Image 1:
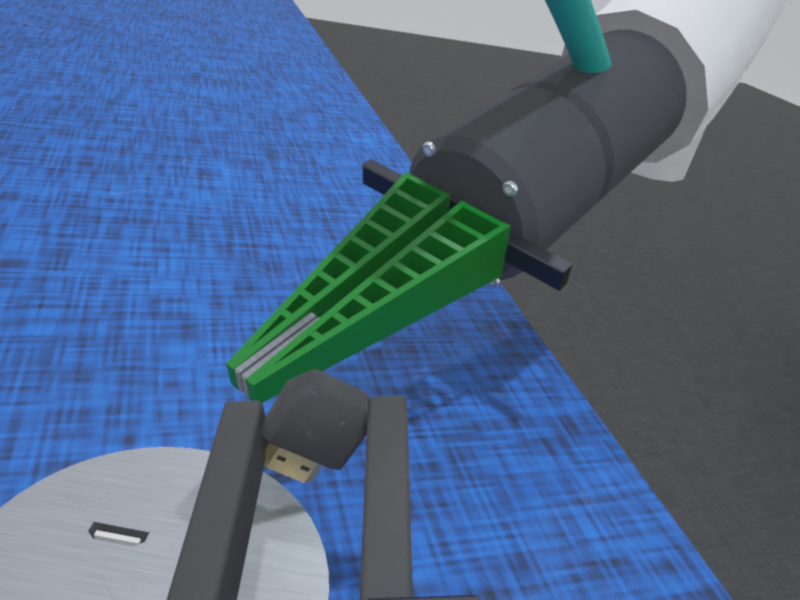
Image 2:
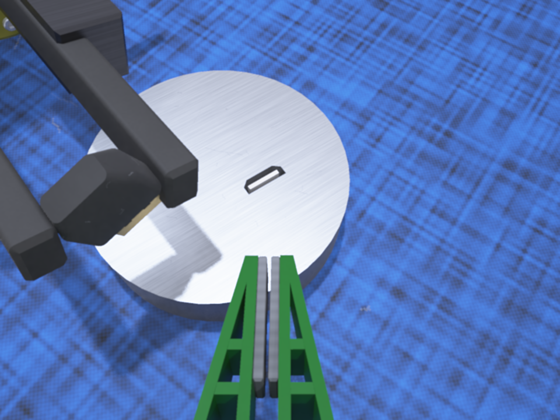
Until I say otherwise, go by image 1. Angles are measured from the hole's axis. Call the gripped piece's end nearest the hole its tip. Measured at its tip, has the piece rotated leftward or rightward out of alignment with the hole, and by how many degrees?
Leftward, 21.0°
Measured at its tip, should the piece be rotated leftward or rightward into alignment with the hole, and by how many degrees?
Rightward, 21.0°
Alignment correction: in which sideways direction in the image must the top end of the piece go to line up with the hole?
Left
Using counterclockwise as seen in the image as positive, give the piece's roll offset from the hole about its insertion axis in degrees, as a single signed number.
5.5
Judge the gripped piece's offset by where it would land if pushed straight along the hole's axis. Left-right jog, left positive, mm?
38.9 mm
